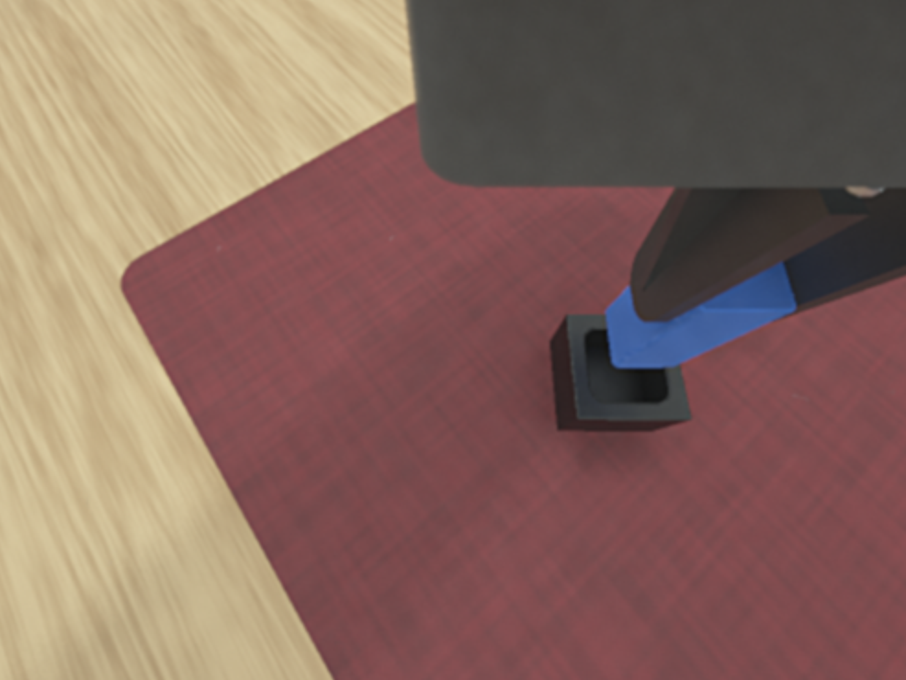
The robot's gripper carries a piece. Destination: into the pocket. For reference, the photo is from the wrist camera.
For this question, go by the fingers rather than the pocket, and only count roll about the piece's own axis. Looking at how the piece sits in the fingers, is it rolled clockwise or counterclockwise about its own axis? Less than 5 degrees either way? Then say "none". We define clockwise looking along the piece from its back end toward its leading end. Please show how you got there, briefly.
Across its leading end, its midline runs from (635, 309) to (644, 365)
Square in the fingers, that would run from (635, 309) to (644, 365)
So it's rolled about 0°
Final answer: none
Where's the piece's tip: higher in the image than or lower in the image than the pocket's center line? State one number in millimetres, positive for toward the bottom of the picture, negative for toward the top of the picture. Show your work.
Leading end at (639, 336), pocket at (626, 363)
Gap along the axis ≈ 13.5 mm
Pushed straight in, it lands at (626, 348)
Its miss has a component of 16.1 px toward the top of the picture
Scale that way ≈ 2.39 px/mm
Offset = 16.1 / 2.39 = 6.7 mm
Final answer: -6.7
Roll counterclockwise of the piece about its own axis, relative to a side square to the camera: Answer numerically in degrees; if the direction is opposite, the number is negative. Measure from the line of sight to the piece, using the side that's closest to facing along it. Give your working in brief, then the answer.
Across its leading end, its midline runs from (635, 309) to (644, 365)
Square to the camera, that would run from (619, 314) to (659, 360)
So it's rolled about 34° clockwise
Final answer: -34
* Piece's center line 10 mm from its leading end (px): (650, 328)
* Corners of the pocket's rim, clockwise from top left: (583, 327), (658, 328), (672, 402), (592, 402)
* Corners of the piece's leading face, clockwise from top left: (606, 309), (663, 309), (674, 365), (613, 365)
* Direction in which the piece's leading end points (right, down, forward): [0.01, 0.34, 0.94]
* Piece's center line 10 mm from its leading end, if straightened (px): (650, 327)
